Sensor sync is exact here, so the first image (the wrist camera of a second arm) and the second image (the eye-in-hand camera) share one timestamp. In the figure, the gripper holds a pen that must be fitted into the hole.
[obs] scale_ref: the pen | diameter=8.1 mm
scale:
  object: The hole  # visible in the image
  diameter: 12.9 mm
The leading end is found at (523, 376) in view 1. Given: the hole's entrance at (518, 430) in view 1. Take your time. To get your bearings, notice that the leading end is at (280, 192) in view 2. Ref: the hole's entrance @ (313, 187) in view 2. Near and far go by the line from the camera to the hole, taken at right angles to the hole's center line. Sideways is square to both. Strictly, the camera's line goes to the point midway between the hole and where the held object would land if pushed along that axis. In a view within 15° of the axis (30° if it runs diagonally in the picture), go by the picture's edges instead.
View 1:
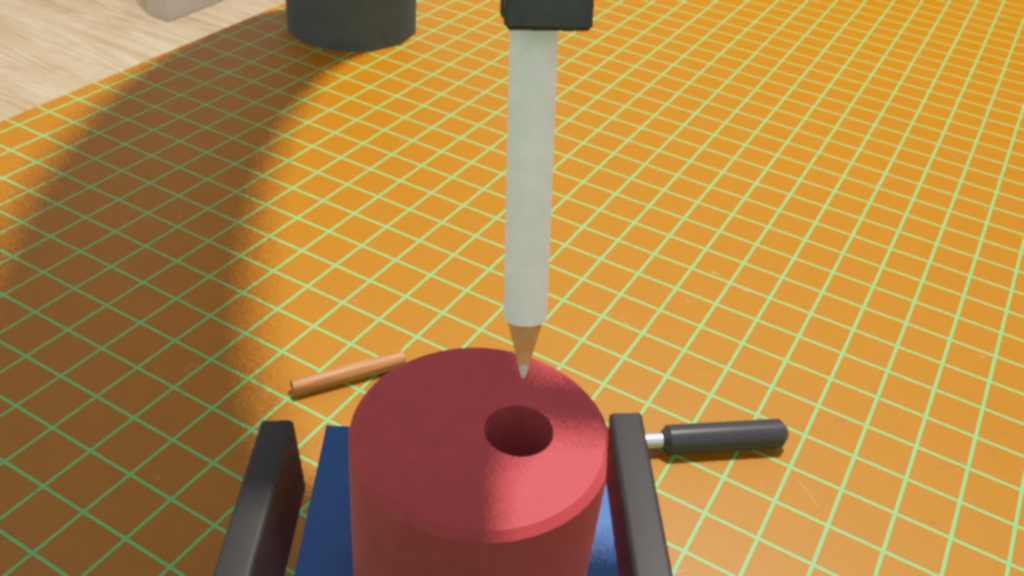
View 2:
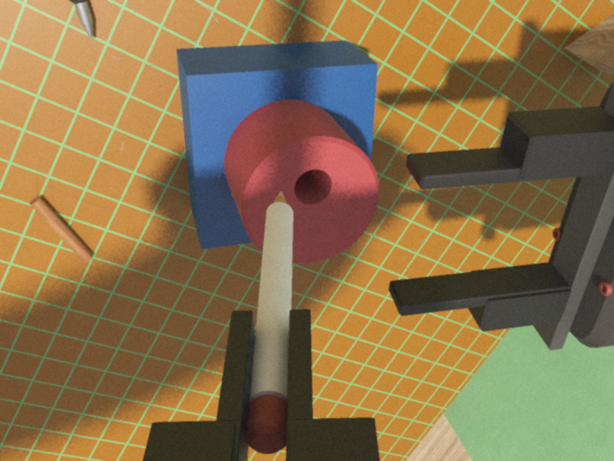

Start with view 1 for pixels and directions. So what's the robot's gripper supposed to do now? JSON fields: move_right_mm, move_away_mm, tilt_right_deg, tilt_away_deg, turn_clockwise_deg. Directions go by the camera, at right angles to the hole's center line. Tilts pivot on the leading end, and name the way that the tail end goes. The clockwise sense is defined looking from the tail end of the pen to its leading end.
{"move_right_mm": 0.4, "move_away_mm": -11.6, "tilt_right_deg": 4, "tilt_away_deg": -15, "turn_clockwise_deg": 0}
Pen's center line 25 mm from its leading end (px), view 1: (527, 254)
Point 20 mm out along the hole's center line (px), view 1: (528, 348)
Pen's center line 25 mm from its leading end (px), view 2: (278, 236)
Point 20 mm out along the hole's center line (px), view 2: (331, 215)
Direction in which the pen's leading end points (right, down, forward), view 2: [-0.01, -0.55, 0.84]
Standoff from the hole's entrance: 2.7 mm
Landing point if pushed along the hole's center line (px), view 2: (278, 189)
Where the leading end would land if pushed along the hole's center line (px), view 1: (522, 386)
